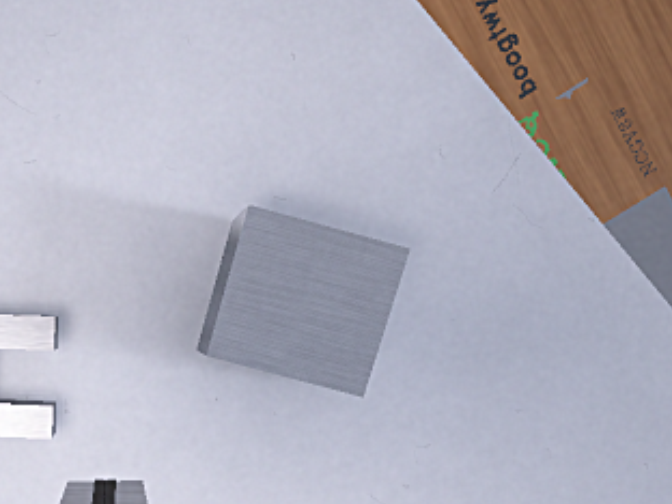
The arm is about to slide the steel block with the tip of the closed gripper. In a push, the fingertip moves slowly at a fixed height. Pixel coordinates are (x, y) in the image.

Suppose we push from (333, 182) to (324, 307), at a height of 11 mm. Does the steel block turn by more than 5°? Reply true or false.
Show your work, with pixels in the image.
In the image, it goes mostly down.
The center of mass is at (294, 303). Projected to the push's height, it's at (289, 304).
The push's line passes right of the center of mass.
Pushing down, right of the center of mass, turns it clockwise.
Answer: true
